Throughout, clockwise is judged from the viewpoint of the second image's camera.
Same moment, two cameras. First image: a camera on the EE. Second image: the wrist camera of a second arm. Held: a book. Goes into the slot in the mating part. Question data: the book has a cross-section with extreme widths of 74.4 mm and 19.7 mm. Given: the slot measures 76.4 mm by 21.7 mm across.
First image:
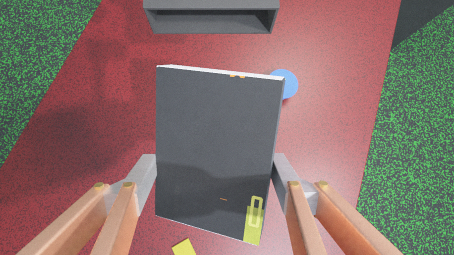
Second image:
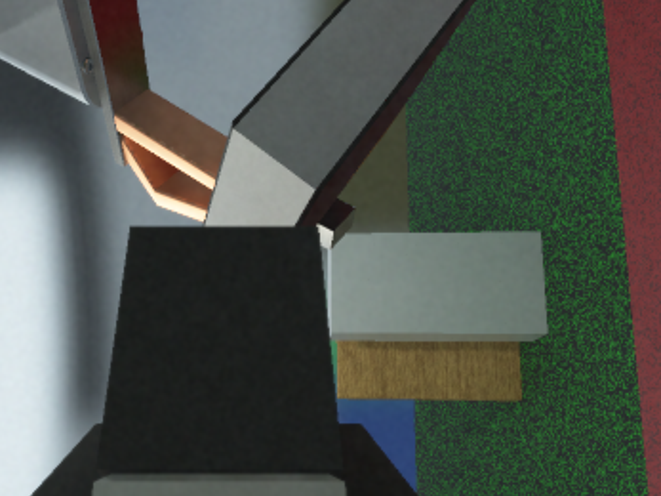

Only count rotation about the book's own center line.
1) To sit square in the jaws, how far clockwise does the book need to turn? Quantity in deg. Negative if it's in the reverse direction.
-18

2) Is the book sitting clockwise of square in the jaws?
yes
